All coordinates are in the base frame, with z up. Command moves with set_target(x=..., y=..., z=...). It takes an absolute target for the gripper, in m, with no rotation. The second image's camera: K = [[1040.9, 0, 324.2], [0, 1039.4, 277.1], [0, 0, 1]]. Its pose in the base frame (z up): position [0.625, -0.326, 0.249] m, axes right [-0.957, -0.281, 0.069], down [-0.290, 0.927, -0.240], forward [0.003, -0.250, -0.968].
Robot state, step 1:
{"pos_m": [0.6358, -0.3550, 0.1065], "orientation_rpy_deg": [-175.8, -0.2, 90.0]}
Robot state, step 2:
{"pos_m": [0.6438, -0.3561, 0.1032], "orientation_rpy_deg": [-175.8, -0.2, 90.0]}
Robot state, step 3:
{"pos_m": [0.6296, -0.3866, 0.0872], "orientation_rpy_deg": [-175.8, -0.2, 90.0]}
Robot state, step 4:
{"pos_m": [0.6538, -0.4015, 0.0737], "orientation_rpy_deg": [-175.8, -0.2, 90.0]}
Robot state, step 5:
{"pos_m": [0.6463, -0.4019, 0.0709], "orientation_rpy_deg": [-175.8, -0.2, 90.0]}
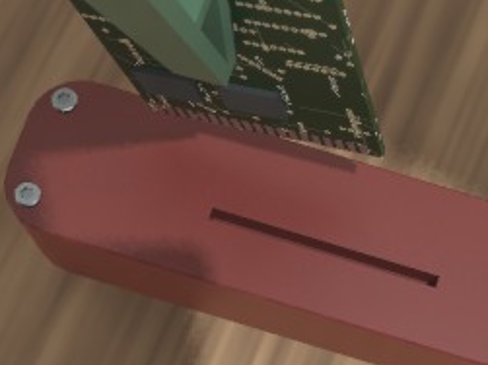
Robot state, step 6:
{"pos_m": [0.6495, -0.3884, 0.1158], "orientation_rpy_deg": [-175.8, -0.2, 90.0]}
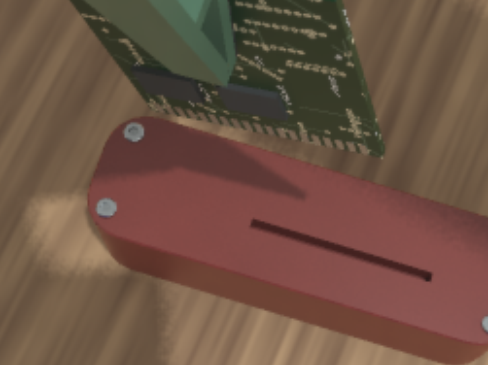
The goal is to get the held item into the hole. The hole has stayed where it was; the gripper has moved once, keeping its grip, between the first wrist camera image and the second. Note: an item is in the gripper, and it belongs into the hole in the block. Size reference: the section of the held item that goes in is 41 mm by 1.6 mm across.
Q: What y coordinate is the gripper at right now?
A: -0.3884
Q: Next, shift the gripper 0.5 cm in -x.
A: set_target(x=0.6445, y=-0.3884, z=0.1158)
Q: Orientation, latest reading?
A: [-175.8, -0.2, 90.0]
